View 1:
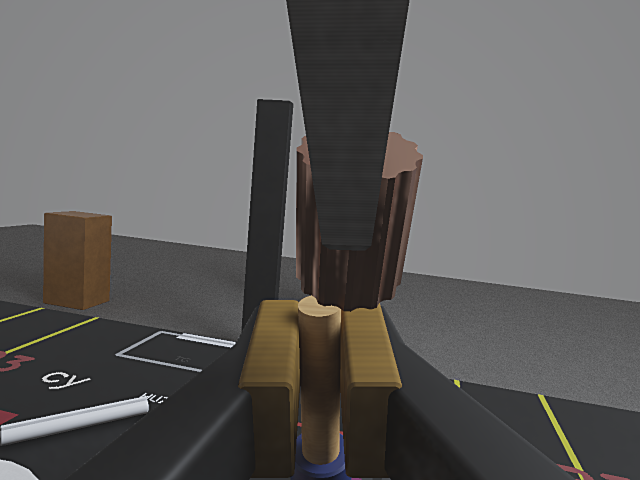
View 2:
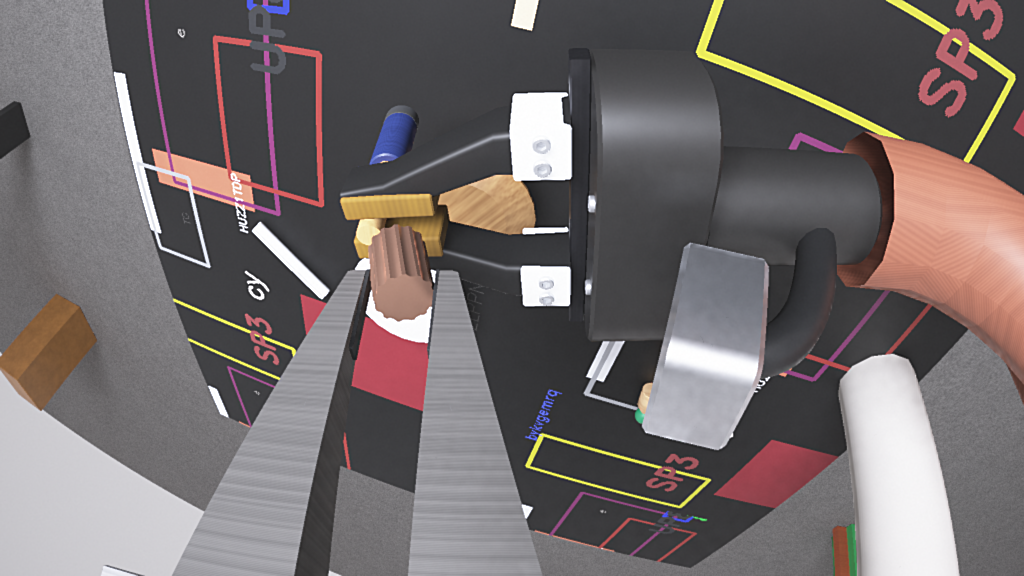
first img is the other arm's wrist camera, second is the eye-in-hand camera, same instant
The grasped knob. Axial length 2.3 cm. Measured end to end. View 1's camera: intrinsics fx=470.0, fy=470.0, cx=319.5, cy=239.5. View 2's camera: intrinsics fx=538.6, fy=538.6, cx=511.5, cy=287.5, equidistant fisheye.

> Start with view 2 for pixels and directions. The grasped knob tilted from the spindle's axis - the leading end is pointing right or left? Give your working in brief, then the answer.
Leading end at (396, 248)
20 mm back along its center line: (403, 292)
If it were straight, that would be at (387, 296)
The difference has a component of 14.6 px right
At about 3.58 px/mm, that's 14.6 / 3.58 = 4.1 mm
Its rear end leans asin(4.1 / 20) = 12° that way, so its leading end points left
So: left

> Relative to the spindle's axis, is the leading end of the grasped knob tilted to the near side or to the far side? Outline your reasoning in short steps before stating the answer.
Leading end at (396, 248)
20 mm back along its center line: (403, 292)
If it were straight, that would be at (387, 296)
The difference has a component of 6.3 px to the near side
At about 2.42 px/mm, that's 6.3 / 2.42 = 2.6 mm
Its rear end leans asin(2.6 / 20) = 7° that way, so its leading end points to the far side
So: far side

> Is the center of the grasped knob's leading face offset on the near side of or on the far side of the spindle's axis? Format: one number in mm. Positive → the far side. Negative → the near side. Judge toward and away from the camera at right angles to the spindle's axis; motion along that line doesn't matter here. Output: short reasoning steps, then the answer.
View 2: leading end at (396, 248), spindle at (369, 235)
View 1: leading end at (348, 274), spindle at (319, 305)
Let g be the gap along the axis, d the offset away from view 2's camera, and s the offset to the right in view 2
s ≈ 9.6 mm
In view 2 it looks 1.6 mm out along the axis: 0.68 g + 0.74 d - 0.03 s = 1.6
In view 1 it looks 4.9 mm across the axis (right is positive): -0.92 d - 0.4 s = 4.9
Solving: g = 13.1 mm, d = -9.5 mm
So: -9.5

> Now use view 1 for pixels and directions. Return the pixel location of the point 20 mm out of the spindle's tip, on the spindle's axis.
(318, 211)

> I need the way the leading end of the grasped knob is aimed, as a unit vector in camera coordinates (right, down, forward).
[-0.03, 0.81, 0.58]

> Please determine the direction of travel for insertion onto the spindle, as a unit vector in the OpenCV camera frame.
[0.01, 0.93, 0.37]

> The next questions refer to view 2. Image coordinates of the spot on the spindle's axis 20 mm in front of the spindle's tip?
(358, 278)

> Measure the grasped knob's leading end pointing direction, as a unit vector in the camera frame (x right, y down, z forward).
[-0.25, -0.66, 0.71]

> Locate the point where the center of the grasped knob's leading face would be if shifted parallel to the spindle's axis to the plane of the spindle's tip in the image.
(402, 221)

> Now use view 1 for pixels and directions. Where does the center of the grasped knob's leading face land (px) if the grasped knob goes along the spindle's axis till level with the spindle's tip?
(347, 340)

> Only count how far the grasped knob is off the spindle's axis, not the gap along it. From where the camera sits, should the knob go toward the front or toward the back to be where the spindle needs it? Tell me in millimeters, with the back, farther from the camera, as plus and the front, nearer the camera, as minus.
+12.4 mm

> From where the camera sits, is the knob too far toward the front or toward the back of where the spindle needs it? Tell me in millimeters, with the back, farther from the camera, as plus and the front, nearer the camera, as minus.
-12.4 mm
